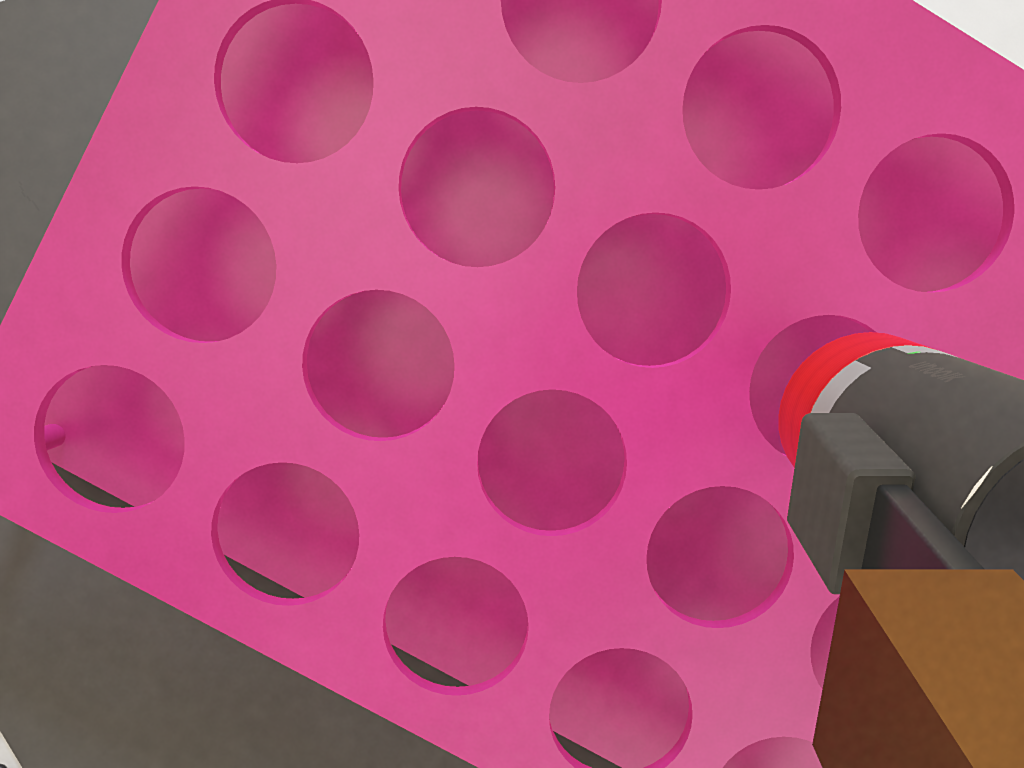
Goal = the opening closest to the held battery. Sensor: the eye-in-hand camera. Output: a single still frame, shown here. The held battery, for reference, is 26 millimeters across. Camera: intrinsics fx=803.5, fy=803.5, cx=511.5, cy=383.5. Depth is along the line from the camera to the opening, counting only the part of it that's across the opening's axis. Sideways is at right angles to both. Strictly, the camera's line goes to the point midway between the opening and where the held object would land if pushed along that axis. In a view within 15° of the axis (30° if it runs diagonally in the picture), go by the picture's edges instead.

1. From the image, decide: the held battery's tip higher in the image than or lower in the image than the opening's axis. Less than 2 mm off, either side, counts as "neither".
neither

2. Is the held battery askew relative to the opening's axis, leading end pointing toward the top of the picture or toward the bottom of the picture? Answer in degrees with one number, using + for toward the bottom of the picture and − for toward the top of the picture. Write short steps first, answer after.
Leading end at (861, 415)
30 mm back along its center line: (969, 480)
If it were straight, that would be at (972, 458)
The difference has a component of 21.8 px toward the bottom of the picture
At about 8.57 px/mm, that's 21.8 / 8.57 = 2.5 mm
Its tail end leans asin(2.5 / 30) = 5° that way, so its leading end points toward the top of the picture
Answer: -5

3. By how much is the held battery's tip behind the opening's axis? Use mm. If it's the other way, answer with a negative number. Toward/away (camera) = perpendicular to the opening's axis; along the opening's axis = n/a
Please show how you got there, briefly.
Leading end at (861, 415), opening at (825, 390)
Gap along the axis ≈ 18.6 mm
Pushed straight in, it lands at (816, 397)
Its miss has a component of 5.5 px toward the viewer
Scale that way ≈ 5.54 px/mm
Offset = 5.5 / 5.54 = 1.0 mm
Answer: -1.0
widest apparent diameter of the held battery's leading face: 174 px
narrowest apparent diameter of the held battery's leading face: 156 px
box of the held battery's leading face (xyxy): [777, 332, 946, 493]
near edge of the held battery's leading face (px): (785, 386)
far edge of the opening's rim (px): (894, 416)
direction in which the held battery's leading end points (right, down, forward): [0.00, -0.22, 0.98]
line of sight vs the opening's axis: 23°
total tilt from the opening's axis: 5°
